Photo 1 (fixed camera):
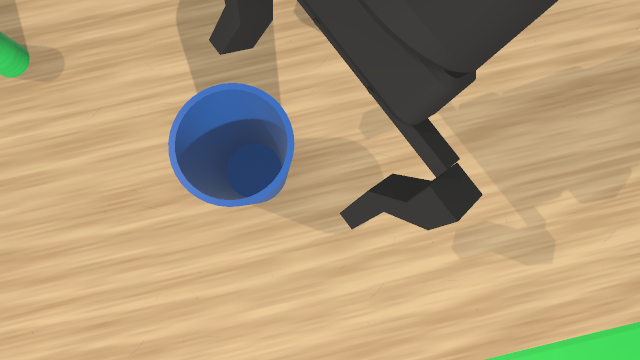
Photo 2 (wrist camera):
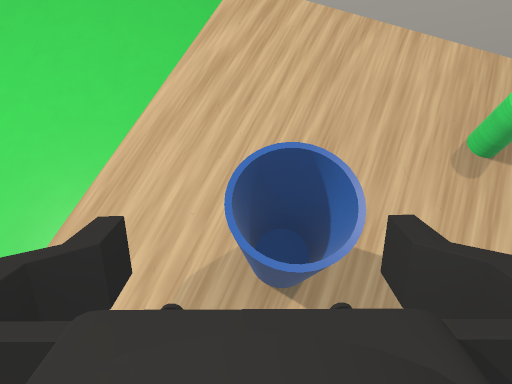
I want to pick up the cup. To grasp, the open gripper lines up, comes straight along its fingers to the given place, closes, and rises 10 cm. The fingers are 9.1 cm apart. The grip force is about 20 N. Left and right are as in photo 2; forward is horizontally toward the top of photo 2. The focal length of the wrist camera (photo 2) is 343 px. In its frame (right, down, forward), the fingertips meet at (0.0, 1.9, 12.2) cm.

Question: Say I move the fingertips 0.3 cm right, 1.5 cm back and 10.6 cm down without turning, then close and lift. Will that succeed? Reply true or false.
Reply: false

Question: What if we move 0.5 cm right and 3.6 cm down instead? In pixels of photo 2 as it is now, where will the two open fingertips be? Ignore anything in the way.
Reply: (166, 268) and (368, 267)

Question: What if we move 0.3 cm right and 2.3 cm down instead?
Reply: (153, 262) and (371, 261)

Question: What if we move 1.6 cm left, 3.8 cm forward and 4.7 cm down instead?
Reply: (140, 201) and (312, 200)

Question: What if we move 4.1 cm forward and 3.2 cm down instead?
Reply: (163, 183) and (349, 182)
